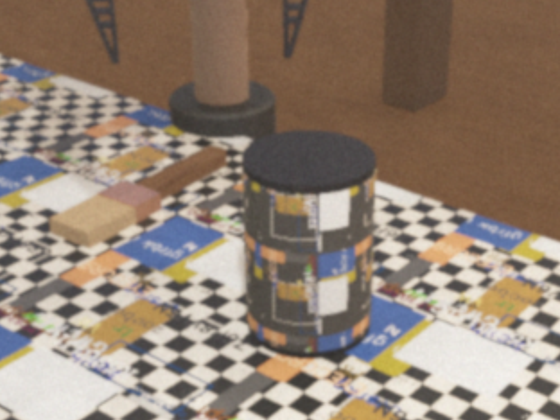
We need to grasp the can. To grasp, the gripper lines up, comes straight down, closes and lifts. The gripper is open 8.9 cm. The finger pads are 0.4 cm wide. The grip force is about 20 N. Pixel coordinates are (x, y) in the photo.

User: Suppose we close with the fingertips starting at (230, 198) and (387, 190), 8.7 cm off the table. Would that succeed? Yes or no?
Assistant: Yes
